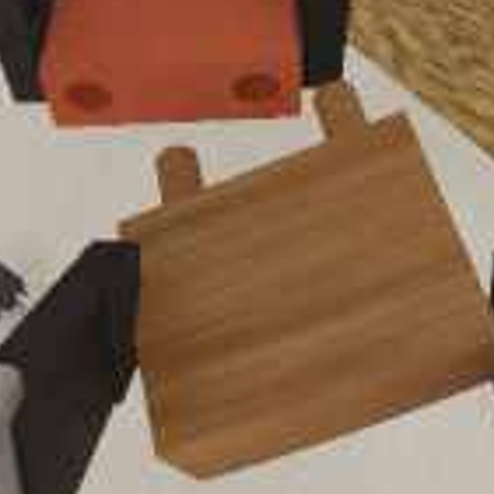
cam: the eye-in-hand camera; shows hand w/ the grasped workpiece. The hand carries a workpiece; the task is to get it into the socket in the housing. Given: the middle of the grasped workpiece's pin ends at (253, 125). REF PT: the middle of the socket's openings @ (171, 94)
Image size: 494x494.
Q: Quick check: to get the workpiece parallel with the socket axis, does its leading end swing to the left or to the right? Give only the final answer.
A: right
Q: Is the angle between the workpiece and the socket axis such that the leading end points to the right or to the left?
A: left
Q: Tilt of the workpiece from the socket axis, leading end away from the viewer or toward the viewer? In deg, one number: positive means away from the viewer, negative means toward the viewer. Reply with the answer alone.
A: +1
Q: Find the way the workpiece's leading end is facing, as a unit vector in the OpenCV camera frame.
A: [-0.25, -0.73, 0.63]
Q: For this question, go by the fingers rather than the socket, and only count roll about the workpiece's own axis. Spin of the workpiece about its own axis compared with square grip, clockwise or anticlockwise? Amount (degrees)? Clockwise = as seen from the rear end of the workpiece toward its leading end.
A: 17 degrees anticlockwise
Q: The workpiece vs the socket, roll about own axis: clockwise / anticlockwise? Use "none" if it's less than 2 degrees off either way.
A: anticlockwise
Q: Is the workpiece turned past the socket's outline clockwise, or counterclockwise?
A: counterclockwise
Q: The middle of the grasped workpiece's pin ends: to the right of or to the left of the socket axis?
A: right
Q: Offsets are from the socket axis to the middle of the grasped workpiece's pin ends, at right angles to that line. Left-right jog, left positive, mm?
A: 13.5 mm
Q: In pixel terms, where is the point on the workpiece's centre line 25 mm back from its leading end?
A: (289, 251)
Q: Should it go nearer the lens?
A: Yes
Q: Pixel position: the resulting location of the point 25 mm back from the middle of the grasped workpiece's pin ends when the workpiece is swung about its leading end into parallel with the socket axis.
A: (258, 256)
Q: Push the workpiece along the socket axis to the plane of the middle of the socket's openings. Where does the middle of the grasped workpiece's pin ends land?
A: (252, 108)
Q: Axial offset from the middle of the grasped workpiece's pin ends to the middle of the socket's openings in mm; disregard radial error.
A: 3.7 mm
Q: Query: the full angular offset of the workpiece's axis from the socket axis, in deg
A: 11
